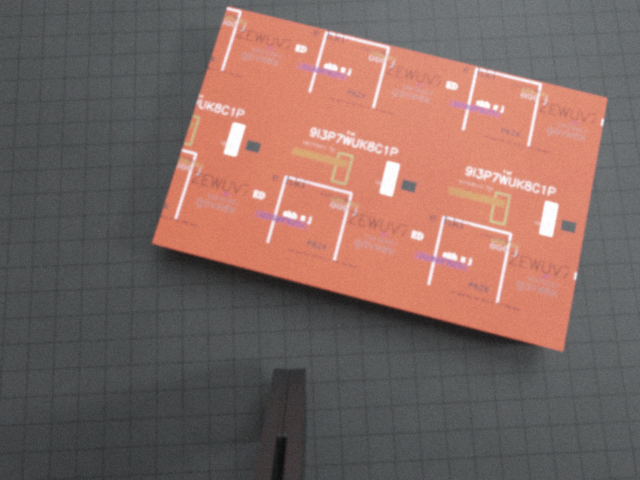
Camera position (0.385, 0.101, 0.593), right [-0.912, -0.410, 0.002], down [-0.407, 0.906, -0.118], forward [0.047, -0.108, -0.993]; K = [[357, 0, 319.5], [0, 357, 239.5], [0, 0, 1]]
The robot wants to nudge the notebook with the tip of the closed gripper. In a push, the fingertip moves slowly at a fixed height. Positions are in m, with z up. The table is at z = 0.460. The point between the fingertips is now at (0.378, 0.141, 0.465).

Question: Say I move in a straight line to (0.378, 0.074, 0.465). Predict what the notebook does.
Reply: It slides along with almost no turn.
